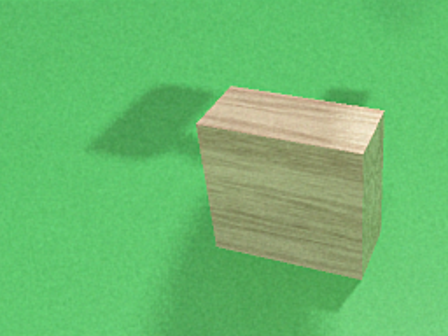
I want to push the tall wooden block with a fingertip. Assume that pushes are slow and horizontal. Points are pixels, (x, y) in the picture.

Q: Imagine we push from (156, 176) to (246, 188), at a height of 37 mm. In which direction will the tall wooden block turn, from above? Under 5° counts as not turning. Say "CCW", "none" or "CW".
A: CCW
